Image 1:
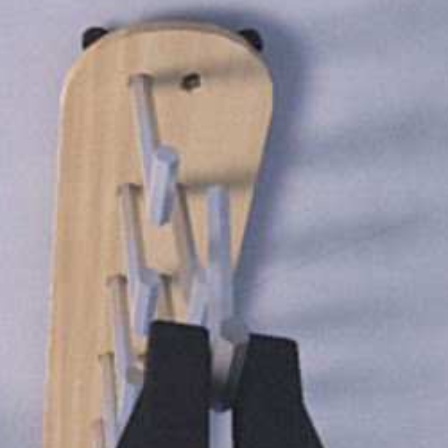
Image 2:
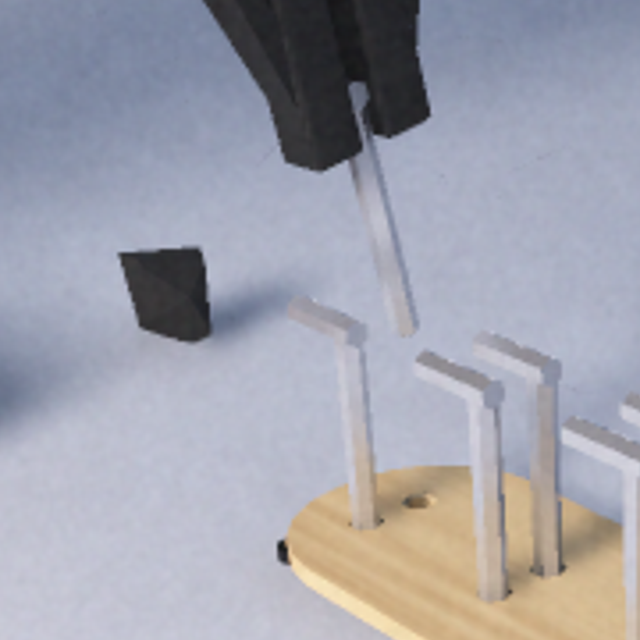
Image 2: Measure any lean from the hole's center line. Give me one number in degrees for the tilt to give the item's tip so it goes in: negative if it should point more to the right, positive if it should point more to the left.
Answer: +9°

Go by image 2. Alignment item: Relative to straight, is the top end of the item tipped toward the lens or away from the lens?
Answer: The top end is tipped 4° toward the lens.

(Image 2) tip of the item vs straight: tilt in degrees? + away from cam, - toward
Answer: +4°

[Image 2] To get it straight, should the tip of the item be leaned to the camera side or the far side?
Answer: Lean it 4° to the camera side.
